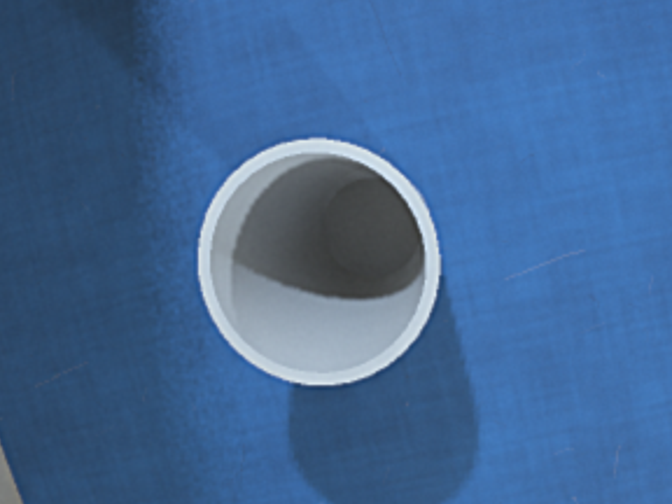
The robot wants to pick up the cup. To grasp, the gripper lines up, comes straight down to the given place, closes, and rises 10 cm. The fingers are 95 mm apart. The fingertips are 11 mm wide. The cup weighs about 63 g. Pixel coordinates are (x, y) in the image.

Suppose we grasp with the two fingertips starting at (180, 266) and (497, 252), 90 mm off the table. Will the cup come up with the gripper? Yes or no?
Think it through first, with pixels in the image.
Way in: clear.
The fingers overlap it by 19 mm from their tips.
Width at the pads: 65 mm
Once gripped, the pads press on it head-on.
Weight: about 63 g
Center of mass: (350, 241), 2 mm horizontally from the middle of where it's gripped
The pads can hold that.
Answer: Yes
